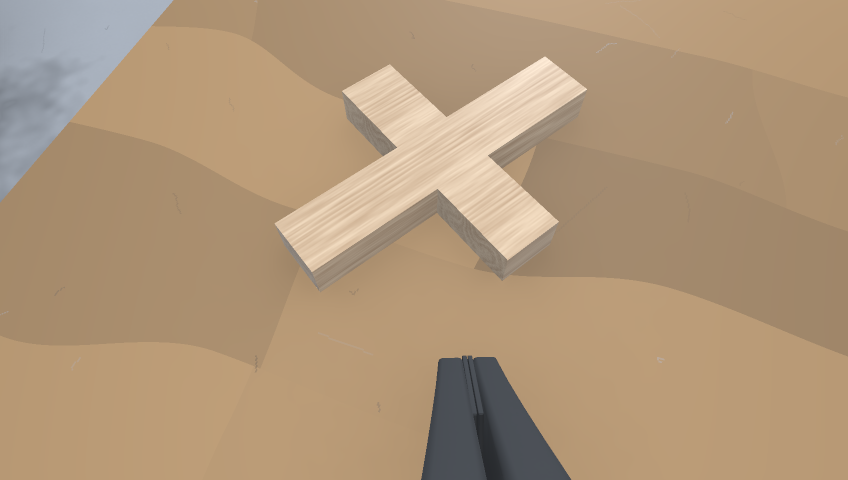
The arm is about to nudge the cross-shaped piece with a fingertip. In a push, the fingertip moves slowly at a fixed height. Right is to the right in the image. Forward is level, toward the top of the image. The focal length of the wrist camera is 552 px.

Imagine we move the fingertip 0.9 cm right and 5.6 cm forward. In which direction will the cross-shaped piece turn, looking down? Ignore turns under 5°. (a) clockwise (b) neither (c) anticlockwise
c
